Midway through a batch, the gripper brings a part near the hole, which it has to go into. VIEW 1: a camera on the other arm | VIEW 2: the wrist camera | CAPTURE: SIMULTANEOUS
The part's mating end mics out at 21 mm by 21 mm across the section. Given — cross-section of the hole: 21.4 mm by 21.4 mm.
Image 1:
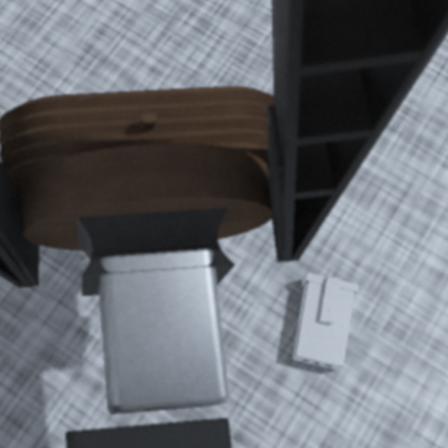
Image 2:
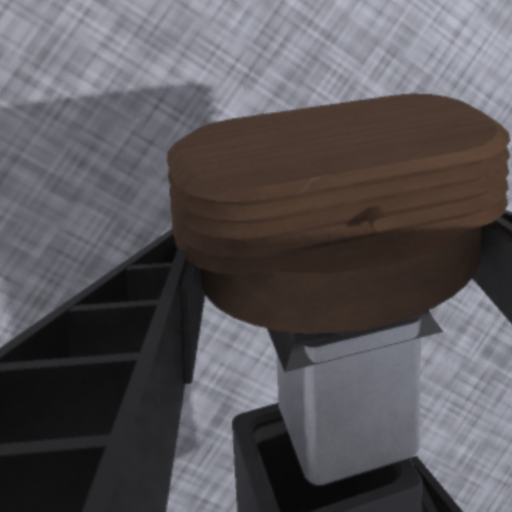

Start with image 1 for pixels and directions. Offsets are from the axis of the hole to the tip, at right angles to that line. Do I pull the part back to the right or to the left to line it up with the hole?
left
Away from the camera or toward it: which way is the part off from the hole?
away
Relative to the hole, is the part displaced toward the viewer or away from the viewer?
Away from the viewer
